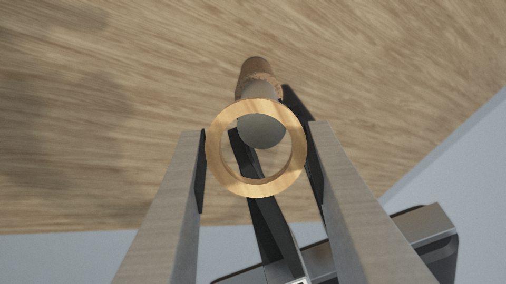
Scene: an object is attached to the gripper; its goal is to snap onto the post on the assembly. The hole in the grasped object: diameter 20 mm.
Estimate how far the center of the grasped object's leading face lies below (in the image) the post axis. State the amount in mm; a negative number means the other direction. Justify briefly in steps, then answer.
Leading end at (256, 145), post at (261, 125)
Gap along the axis ≈ 2.3 mm
Pushed straight on, it lands at (256, 143)
Its miss has a component of 17.6 px toward the bottom of the picture
Scale that way ≈ 3.38 px/mm
Offset = 17.6 / 3.38 = 5.2 mm
So: +5.2
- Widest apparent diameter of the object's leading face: 98 px
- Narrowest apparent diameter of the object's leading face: 94 px
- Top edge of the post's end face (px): (262, 100)
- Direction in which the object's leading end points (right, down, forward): [0.03, -0.23, 0.97]
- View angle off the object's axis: 14°
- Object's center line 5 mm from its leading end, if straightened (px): (256, 150)
